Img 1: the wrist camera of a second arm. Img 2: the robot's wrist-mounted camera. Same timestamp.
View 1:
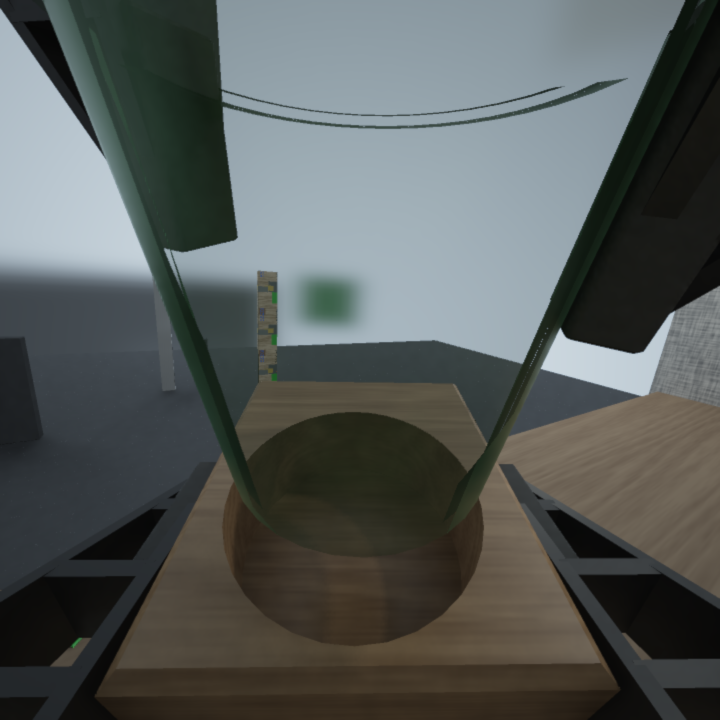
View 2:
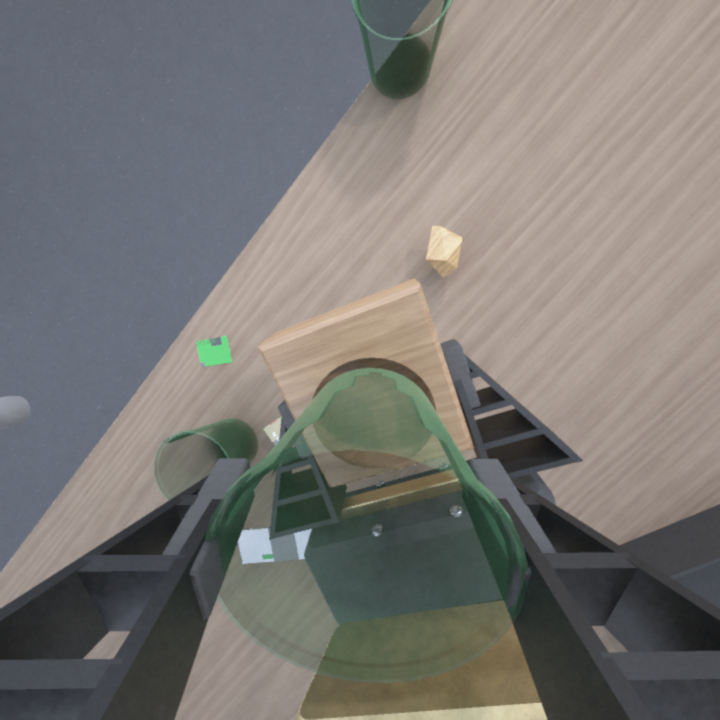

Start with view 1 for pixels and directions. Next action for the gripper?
Move the held part 2.2 mm closer to the camera. Then guide it straight in.

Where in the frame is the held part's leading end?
(359, 435)

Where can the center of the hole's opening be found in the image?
(354, 487)

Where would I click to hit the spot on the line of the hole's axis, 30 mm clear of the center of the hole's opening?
(357, 353)

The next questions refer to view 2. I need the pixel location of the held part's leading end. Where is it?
(371, 427)

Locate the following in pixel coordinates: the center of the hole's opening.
(372, 416)

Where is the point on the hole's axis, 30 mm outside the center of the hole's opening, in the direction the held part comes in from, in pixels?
(369, 467)

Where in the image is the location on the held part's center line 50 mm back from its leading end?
(361, 558)

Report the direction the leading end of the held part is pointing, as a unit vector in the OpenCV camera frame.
[0.07, -0.31, 0.95]

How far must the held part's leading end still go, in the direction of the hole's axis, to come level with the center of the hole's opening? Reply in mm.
11.5 mm

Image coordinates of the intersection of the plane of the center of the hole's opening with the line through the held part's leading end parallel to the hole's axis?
(372, 411)

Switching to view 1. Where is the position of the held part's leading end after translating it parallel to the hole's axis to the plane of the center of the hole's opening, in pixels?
(358, 478)
